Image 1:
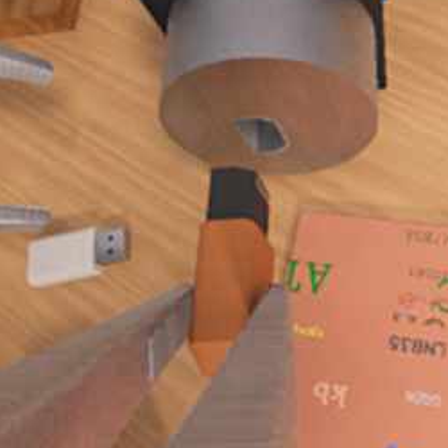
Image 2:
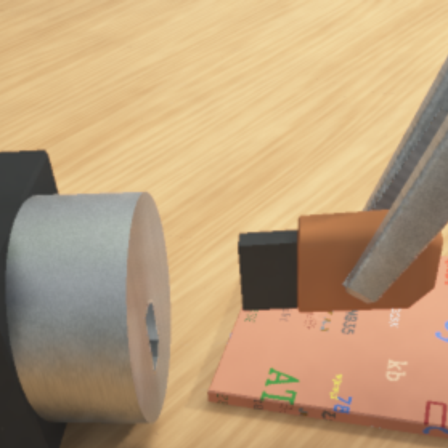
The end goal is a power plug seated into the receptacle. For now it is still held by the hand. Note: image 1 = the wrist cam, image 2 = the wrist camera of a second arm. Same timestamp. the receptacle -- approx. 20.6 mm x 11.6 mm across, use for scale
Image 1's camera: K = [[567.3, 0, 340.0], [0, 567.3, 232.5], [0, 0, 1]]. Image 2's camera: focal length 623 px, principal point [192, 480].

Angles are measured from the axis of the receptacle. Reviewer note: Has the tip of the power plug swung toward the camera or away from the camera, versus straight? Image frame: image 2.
The tip has swung 2° away from the camera.
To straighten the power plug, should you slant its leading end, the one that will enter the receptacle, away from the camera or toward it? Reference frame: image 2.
toward
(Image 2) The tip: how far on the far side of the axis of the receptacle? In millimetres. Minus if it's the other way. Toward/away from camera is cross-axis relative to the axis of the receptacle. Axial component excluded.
-10.6
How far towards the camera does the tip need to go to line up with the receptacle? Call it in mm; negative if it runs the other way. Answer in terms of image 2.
-10.6
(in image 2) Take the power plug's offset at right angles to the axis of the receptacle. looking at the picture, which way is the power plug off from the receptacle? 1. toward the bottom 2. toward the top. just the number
2
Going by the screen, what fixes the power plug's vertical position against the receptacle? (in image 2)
Bring it lower
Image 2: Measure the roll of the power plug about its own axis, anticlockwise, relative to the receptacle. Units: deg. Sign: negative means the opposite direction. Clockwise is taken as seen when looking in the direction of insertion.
-2
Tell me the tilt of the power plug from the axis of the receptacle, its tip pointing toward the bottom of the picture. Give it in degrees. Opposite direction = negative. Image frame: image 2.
2
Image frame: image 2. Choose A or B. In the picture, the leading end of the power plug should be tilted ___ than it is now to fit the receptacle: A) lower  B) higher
B
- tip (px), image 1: [243, 184]
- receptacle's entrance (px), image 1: [263, 135]
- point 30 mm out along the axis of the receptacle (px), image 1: [259, 222]
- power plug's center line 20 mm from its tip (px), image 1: [238, 254]
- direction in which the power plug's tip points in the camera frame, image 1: [0.00, -0.92, 0.40]
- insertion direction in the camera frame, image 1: [-0.01, -0.93, 0.36]
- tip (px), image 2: [241, 268]
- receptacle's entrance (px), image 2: [152, 333]
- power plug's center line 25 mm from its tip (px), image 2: [334, 263]
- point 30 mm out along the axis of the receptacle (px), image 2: [251, 333]
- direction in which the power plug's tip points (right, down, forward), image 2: [-0.99, 0.00, 0.17]
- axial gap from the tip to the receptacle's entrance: 27.3 mm
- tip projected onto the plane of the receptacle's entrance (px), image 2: [143, 270]
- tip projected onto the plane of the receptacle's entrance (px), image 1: [248, 98]
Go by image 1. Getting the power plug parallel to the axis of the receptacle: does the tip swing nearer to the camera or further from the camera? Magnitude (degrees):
2° nearer
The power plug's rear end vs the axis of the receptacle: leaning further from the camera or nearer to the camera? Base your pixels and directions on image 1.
nearer
